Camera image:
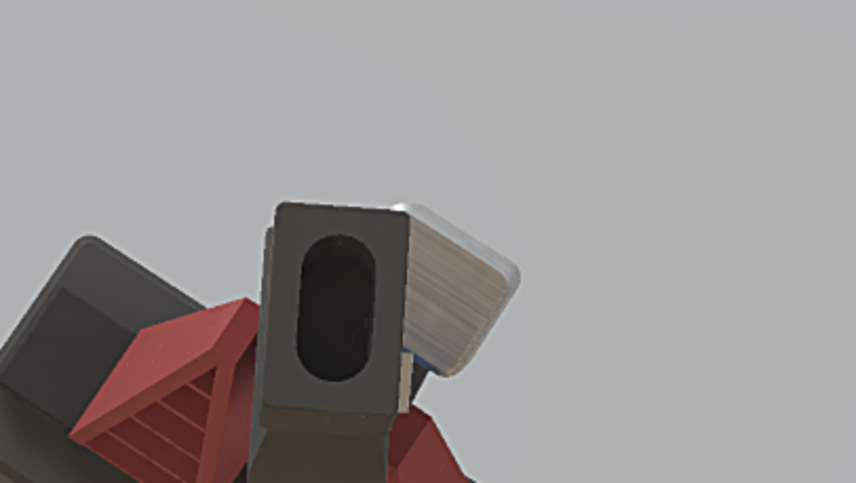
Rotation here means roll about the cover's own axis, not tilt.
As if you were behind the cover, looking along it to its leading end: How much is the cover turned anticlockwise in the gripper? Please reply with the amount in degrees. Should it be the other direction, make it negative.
-29
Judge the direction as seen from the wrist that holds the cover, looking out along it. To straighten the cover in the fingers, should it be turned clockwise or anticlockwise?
anticlockwise
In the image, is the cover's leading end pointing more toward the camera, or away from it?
toward
